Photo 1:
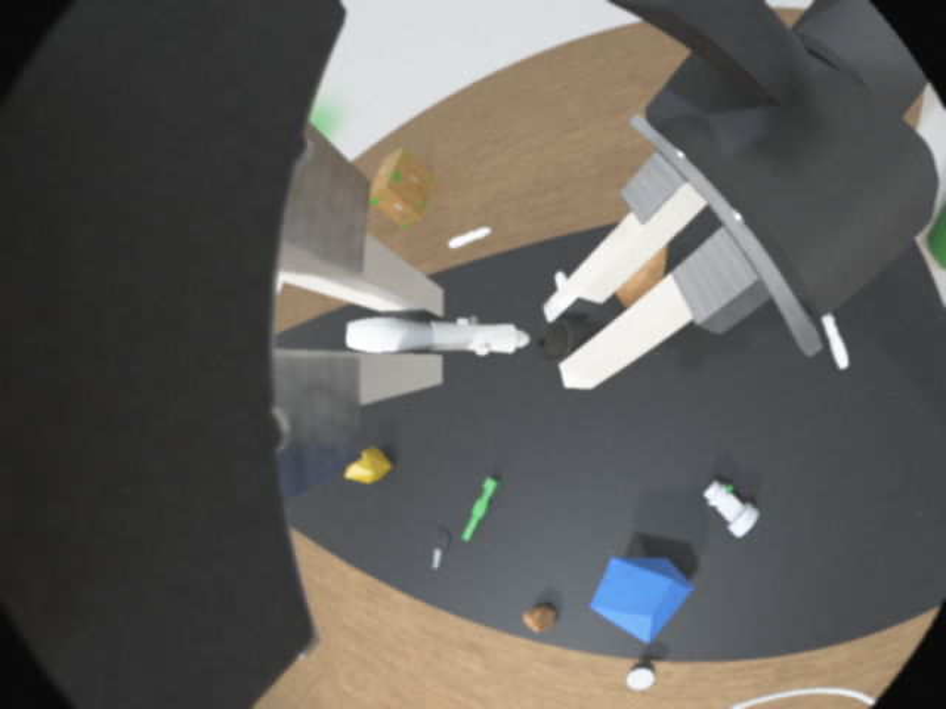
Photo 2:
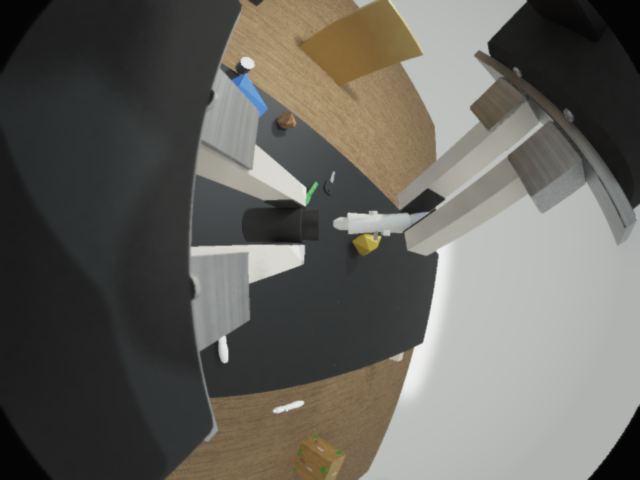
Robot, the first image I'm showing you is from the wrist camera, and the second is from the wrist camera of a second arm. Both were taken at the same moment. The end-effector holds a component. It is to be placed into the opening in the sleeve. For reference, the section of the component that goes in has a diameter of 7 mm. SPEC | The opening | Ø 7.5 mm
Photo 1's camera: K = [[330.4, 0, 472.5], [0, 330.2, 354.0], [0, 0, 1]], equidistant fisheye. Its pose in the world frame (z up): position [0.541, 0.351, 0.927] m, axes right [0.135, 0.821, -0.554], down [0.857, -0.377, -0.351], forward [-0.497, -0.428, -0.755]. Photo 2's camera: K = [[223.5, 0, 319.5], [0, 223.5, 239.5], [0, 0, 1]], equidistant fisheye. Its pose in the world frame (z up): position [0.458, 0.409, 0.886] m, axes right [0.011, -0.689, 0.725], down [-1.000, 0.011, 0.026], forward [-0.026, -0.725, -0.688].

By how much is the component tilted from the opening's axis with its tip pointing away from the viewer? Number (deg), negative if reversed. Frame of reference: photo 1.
3
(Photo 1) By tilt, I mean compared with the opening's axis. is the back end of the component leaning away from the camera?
no
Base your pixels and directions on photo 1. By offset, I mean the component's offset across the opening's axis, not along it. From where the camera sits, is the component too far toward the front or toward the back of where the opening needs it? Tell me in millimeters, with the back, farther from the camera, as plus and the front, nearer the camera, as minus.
-1.8 mm
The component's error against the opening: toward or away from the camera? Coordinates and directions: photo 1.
Toward
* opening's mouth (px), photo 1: (541, 340)
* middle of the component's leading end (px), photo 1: (527, 339)
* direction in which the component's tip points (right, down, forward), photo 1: [0.95, 0.01, 0.32]
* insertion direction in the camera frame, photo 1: [0.96, 0.01, 0.28]
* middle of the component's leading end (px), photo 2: (333, 223)
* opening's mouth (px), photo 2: (318, 225)
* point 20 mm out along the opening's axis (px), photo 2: (353, 225)
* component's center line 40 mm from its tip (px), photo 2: (401, 223)
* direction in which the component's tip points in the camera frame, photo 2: [-1.00, 0.01, 0.07]
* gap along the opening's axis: 8.5 mm
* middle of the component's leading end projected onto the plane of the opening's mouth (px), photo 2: (318, 223)
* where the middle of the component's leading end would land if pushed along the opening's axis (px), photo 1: (543, 339)
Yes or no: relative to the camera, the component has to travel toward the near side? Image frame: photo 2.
No
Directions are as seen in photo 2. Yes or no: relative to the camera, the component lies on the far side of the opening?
No
